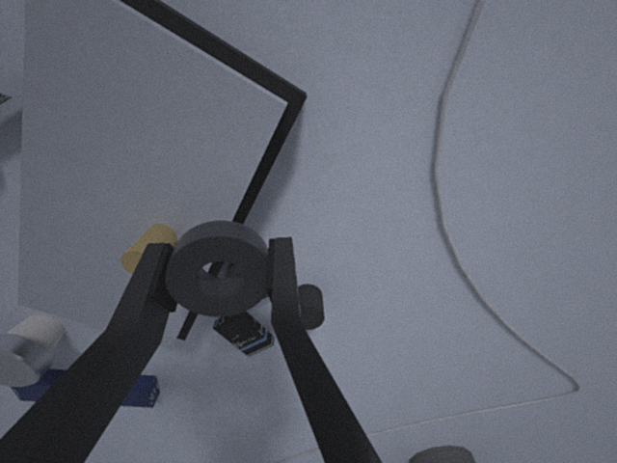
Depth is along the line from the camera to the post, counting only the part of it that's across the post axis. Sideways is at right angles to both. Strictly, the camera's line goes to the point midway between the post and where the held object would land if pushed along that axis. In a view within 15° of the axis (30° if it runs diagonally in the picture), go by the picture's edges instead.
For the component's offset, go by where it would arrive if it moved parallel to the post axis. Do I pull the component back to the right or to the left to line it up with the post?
left

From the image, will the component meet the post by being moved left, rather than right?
Yes

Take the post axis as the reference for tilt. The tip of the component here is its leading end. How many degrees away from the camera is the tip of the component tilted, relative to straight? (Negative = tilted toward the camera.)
7°

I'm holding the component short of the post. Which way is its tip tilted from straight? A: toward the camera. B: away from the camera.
B

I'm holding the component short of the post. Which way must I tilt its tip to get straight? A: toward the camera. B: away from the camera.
A

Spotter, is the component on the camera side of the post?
Yes

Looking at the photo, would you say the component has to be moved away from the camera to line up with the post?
Yes

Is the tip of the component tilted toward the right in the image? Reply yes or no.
no

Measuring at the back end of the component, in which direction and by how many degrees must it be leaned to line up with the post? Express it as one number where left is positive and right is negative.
+8°

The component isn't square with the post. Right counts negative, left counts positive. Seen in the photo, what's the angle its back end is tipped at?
-8°
